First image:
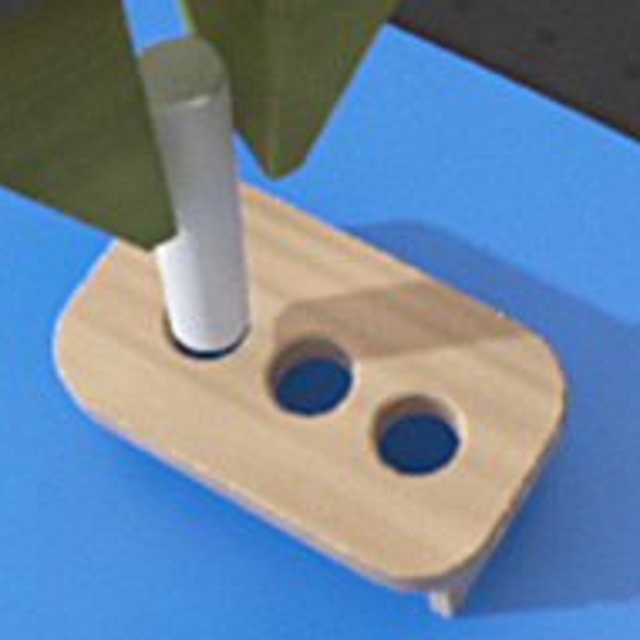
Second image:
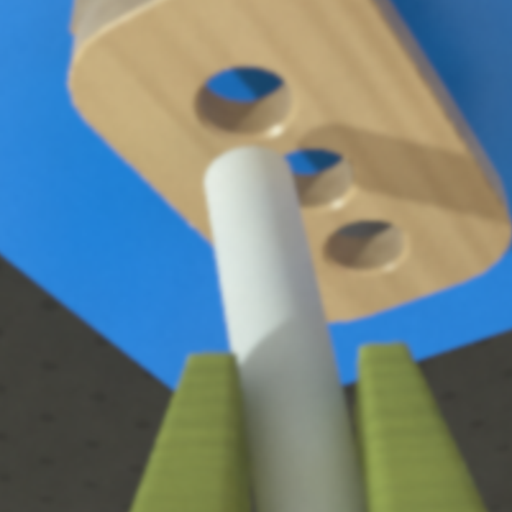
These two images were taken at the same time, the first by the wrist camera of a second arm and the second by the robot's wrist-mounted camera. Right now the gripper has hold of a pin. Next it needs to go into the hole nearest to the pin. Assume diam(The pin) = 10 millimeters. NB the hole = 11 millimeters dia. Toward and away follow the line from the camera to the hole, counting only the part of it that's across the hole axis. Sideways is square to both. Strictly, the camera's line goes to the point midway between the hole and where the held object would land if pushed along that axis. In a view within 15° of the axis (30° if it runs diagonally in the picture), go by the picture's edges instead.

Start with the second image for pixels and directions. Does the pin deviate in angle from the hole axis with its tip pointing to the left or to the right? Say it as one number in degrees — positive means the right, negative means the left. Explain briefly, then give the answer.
Tip at (247,175)
30 mm back along its center line: (289,390)
If it were straight, that would be at (253,400)
The difference has a component of 36.8 px to the right
At about 10.28 px/mm, that's 36.8 / 10.28 = 3.6 mm
Its tail end leans asin(3.6 / 30) = 7° that way, so its tip points to the left
Answer: -7
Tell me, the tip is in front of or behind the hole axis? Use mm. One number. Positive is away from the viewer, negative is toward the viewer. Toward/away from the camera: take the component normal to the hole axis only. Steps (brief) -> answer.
The second image: tip at (247,175), hole at (246,105)
The first image: tip at (211,318), hole at (208,319)
Let g be the gap along the axis, d the offset away from the second image's camera, and s the offset to the right in the second image
s ≈ -0.1 mm
In the second image it looks 8.1 mm out along the axis: 0.68 g + 0.73 d = 8.1
In the first image it looks 0.0 mm out along the axis: 0.47 g - 0.88 d + 0.1 s = 0.0
Solving: g = 7.6 mm, d = 4.0 mm
Answer: 4.0
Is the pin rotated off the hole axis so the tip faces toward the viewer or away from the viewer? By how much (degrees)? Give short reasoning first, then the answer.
If it were straight, the pin would be seen about 47° from end-on
It's seen about 44° from end-on
Its tail end leans 47 - 44 = 3° toward the viewer, so its tip points away from the viewer
Answer: away, 3°
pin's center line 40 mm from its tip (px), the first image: (182,114)
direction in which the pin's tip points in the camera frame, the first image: [-0.06, 0.37, 0.93]
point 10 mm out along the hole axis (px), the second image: (248,166)
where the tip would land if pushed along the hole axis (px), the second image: (246,129)
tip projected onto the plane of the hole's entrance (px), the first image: (221,344)
